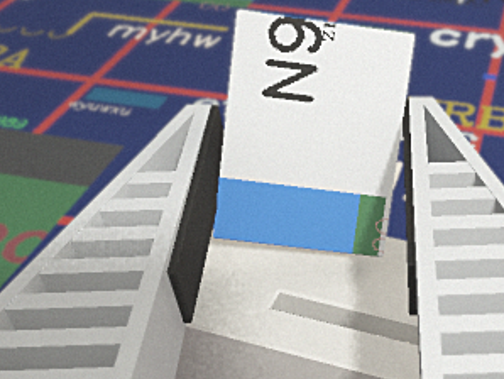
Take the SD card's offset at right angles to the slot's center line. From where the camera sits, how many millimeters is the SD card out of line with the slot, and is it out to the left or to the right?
8 mm, to the left
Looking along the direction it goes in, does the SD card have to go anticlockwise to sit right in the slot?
No
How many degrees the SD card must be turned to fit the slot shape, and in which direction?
18° clockwise
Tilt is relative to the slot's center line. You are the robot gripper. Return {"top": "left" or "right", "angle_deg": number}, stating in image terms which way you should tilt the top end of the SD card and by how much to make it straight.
{"top": "left", "angle_deg": 11}
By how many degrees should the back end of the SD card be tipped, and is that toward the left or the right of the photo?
11°, toward the left.
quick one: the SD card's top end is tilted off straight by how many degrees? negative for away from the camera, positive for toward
-23°
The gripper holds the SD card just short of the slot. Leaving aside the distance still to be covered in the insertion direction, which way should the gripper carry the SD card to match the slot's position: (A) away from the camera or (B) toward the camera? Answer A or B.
B
